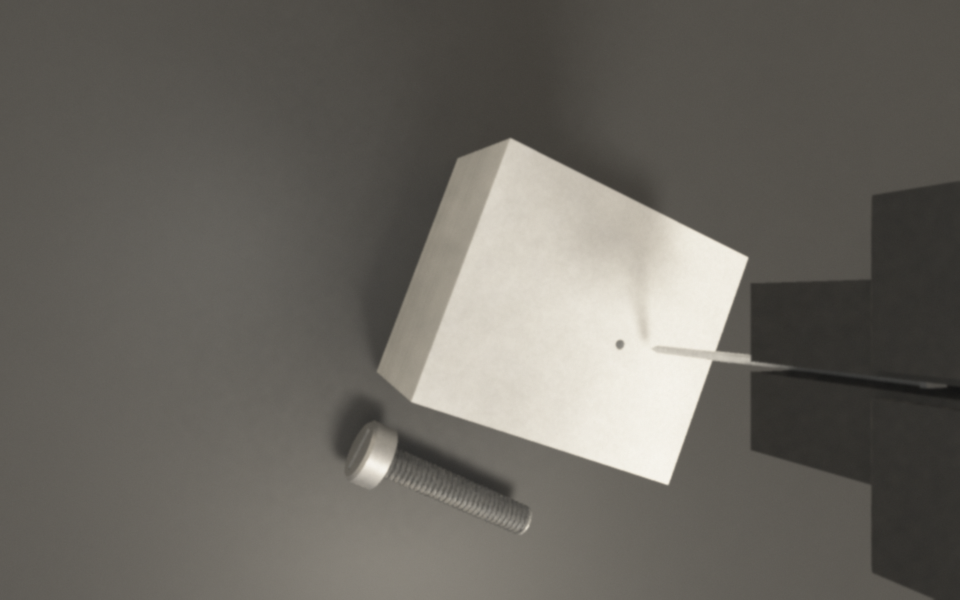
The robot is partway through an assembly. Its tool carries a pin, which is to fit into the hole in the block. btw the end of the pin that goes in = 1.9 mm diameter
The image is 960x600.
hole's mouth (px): (620,344)
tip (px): (651,348)
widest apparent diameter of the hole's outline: 10 px
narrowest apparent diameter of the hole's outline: 9 px
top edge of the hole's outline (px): (621,339)
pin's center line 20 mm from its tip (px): (710,355)
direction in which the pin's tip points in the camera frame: [-0.35, 0.00, 0.94]
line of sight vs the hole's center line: 33°
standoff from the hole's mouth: 1.7 mm
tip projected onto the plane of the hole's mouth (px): (646,347)
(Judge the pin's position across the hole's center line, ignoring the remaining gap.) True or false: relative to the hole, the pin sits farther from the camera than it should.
True
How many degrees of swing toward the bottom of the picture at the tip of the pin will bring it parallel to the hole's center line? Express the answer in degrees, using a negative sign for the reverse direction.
-4
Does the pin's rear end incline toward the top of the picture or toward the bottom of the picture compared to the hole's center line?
up
